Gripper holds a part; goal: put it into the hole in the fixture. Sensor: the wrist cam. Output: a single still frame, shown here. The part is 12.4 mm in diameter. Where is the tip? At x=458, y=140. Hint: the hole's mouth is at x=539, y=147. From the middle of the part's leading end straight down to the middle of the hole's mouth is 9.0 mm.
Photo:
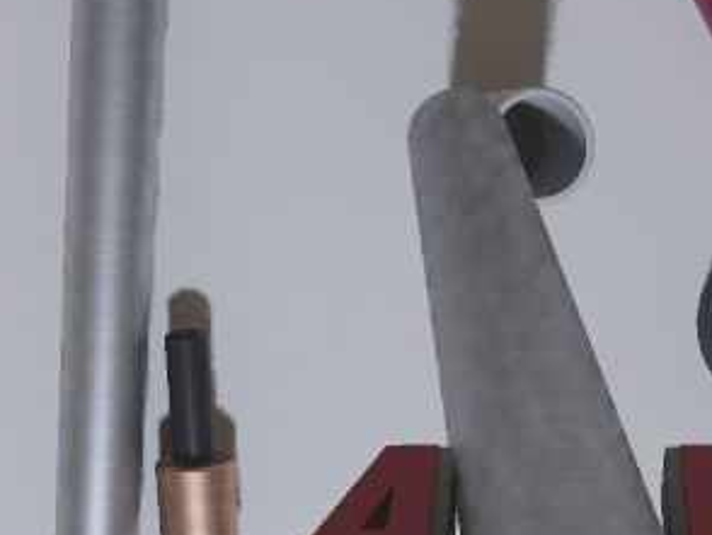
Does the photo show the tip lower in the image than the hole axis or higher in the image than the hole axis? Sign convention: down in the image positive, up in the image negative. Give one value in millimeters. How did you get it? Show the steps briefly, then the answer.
Tip at x=458, y=140, hole at x=539, y=147
Gap along the axis ≈ 9.0 mm
Pushed straight in, it lands at x=448, y=140
Its miss has a component of 7.9 px up in the image
Scale that way ≈ 8.06 px/mm
Offset = 7.9 / 8.06 = 1.0 mm
Answer: -1.0

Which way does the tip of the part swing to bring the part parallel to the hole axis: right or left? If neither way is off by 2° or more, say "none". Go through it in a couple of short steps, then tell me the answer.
Tip at x=458, y=140
50 mm back along its center line: x=499, y=299
If it were straight, that would be at x=544, y=146
The difference has a component of 43.2 px left
At about 11.29 px/mm, that's 43.2 / 11.29 = 3.8 mm
Its back end leans asin(3.8 / 50) = 4° that way, so its tip points right
Answer: Left

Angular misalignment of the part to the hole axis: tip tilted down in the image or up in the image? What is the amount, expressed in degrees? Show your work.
Tip at x=458, y=140
50 mm back along its center line: x=499, y=299
If it were straight, that would be at x=544, y=146
The difference has a component of 153.9 px down in the image
At about 11.85 px/mm, that's 153.9 / 11.85 = 13.0 mm
Its back end leans asin(13.0 / 50) = 15° that way, so its tip points up in the image
Answer: Up, 15°

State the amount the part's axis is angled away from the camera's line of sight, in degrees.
16°

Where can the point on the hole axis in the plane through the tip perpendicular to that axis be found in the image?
x=554, y=148
